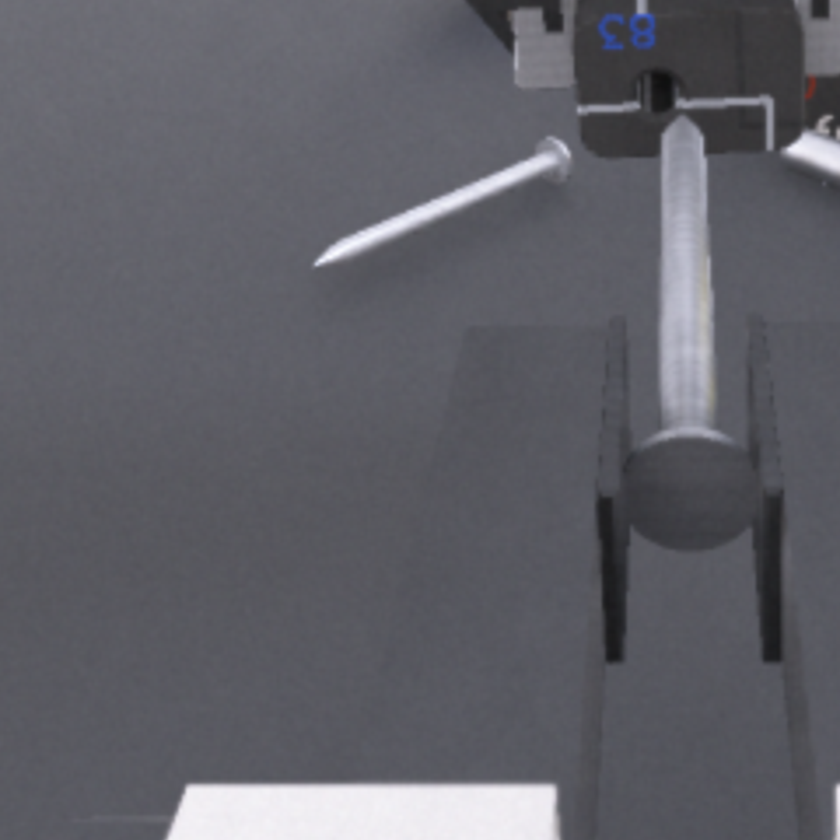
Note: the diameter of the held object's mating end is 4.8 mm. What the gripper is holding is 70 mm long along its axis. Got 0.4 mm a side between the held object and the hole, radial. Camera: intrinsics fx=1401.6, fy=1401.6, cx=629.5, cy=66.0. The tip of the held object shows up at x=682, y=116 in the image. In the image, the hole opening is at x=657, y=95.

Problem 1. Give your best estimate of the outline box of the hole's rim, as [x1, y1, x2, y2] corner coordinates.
[634, 74, 679, 116]
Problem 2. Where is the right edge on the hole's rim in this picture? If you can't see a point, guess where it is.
x=679, y=94
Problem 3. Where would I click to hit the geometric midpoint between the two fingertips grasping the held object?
x=687, y=391
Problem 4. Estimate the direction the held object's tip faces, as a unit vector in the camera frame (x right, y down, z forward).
[0.03, -0.37, 0.93]
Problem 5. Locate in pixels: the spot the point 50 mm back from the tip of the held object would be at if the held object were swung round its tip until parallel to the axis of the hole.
x=698, y=340
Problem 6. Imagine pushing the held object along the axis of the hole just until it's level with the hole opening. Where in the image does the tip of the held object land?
x=681, y=108
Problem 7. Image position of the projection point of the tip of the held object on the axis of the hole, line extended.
x=657, y=103
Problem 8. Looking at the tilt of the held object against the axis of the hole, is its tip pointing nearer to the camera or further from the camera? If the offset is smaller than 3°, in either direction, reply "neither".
neither
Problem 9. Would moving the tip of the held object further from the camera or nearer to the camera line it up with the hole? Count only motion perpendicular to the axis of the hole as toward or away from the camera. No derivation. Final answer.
Nearer
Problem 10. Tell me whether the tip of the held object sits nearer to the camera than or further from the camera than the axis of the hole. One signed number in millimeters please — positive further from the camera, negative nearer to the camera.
2
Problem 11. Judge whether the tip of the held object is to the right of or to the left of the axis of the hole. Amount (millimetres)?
Right, 3 mm
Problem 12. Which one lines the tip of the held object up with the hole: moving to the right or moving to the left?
Left
